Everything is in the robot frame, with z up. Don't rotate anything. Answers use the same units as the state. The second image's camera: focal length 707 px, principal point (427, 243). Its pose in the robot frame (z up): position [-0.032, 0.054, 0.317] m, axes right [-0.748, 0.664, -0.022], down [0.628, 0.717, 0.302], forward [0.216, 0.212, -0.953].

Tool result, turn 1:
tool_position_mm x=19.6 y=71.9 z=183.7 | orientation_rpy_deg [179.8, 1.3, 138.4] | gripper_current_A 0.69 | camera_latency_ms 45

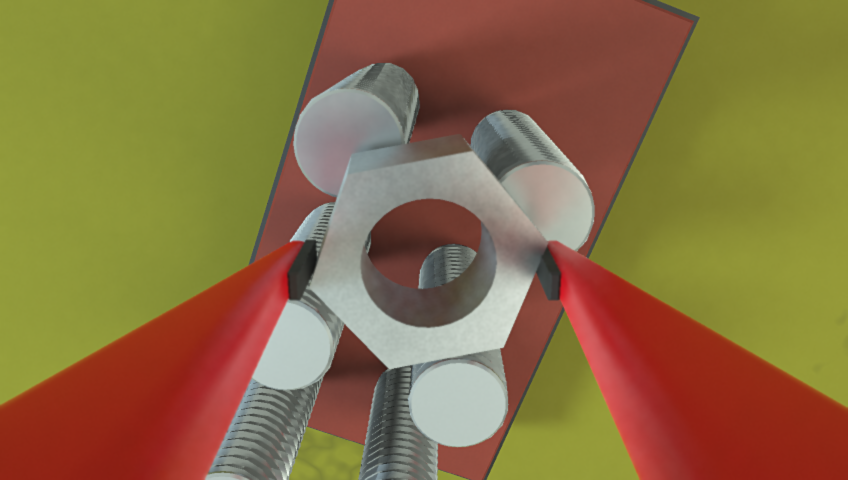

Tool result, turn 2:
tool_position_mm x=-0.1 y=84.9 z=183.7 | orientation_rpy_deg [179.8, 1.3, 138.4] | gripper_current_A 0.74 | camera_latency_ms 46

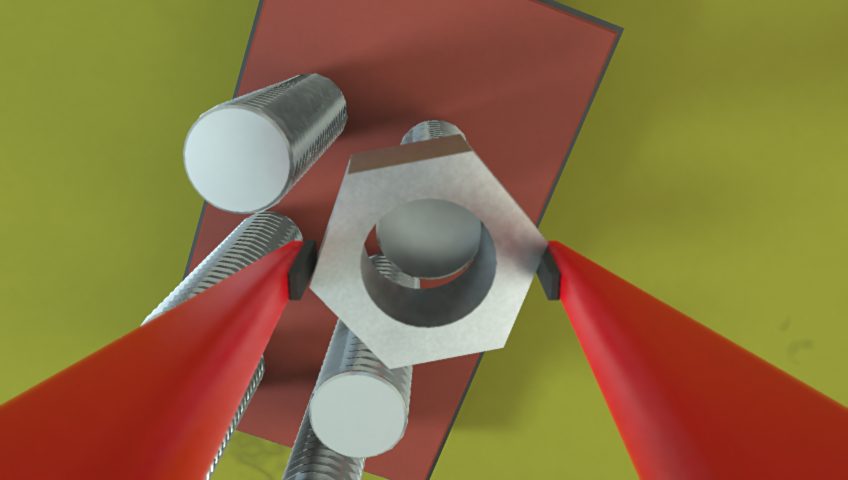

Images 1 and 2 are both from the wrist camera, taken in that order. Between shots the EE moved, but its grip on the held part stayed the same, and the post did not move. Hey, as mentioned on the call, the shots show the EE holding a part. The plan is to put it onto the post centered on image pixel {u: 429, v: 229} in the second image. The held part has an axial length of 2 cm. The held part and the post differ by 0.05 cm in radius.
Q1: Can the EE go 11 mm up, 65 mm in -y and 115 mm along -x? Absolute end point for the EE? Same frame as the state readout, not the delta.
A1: x=-115.1 y=19.9 z=194.7
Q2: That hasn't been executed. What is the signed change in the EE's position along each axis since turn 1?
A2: x=-19.7 y=13.0 z=0.0
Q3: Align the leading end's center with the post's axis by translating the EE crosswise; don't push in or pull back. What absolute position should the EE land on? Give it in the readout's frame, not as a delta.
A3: x=-1.3 y=85.8 z=183.7
